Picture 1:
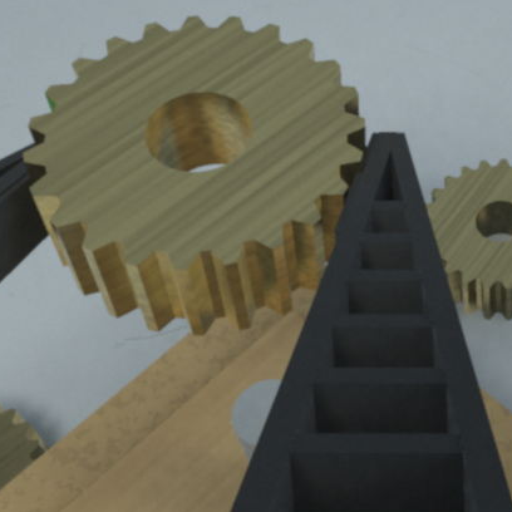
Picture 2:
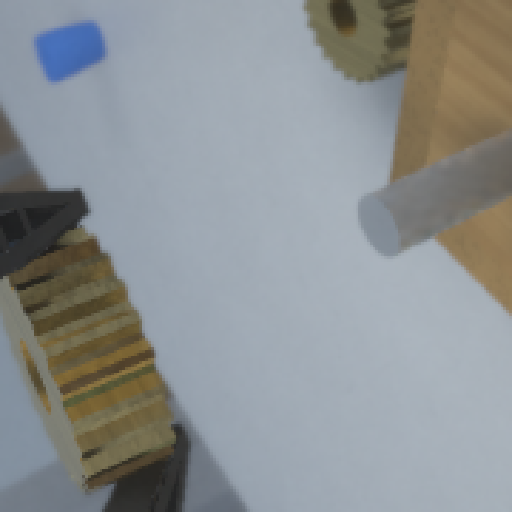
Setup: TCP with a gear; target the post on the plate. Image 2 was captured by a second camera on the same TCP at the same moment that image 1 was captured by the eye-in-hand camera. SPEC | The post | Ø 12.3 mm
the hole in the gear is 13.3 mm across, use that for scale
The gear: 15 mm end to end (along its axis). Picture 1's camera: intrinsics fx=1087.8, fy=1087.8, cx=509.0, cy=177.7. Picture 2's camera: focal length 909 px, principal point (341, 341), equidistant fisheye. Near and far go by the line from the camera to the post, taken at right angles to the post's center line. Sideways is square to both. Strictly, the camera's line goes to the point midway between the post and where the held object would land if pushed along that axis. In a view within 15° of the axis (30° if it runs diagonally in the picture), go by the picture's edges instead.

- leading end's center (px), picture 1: (214, 202)
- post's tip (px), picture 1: (268, 412)
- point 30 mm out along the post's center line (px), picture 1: (232, 321)
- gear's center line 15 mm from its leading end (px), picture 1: (199, 131)
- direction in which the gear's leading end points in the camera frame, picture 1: [-0.09, 0.61, 0.79]
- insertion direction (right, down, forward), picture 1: [0.00, 0.62, 0.79]
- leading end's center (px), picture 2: (118, 343)
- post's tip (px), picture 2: (378, 226)
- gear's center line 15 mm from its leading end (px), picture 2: (36, 376)
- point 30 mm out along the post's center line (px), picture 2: (237, 296)
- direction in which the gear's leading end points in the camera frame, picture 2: [0.83, -0.36, 0.43]
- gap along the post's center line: 50 mm
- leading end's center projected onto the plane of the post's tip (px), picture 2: (358, 223)
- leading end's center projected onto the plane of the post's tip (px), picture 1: (275, 375)

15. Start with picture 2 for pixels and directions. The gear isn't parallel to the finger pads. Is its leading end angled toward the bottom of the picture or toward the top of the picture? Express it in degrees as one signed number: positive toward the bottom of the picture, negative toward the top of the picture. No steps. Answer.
5

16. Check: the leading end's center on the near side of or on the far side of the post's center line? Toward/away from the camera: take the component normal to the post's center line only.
far side

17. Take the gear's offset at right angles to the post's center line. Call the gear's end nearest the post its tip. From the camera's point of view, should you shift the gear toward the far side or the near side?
The near side

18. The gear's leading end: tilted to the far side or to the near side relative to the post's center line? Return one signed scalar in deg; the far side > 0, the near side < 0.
2

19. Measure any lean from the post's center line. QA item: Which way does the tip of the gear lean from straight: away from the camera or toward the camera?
The tip leans 2° away from the camera.

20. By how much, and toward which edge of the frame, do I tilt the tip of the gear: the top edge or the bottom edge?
5° toward the top edge

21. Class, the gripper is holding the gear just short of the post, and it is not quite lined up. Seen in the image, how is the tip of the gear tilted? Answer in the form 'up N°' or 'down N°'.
down 5°

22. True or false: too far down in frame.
False

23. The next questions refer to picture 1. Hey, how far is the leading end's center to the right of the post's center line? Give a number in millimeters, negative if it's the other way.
3

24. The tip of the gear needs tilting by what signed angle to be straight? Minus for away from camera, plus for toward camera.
+2°

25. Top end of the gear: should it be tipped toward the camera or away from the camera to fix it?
away

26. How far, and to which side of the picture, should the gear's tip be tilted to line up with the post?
4° to the right

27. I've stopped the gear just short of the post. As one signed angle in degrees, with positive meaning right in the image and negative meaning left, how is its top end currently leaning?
4°
